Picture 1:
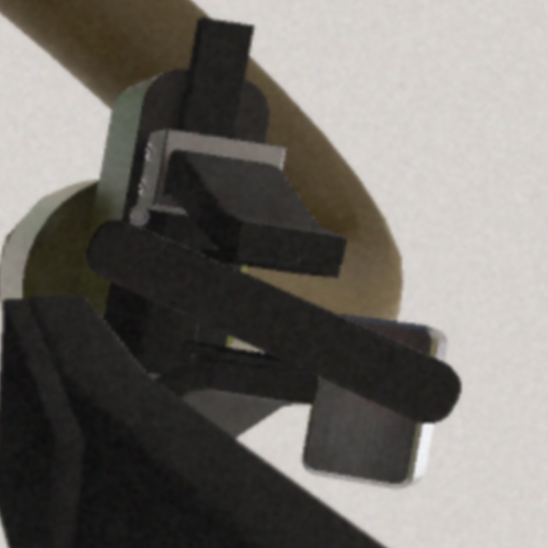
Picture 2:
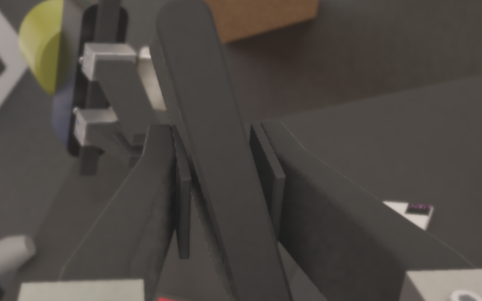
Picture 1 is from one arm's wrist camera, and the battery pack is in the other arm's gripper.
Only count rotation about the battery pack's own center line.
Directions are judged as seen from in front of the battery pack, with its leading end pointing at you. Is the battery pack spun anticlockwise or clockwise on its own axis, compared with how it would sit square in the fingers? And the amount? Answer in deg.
16 deg clockwise
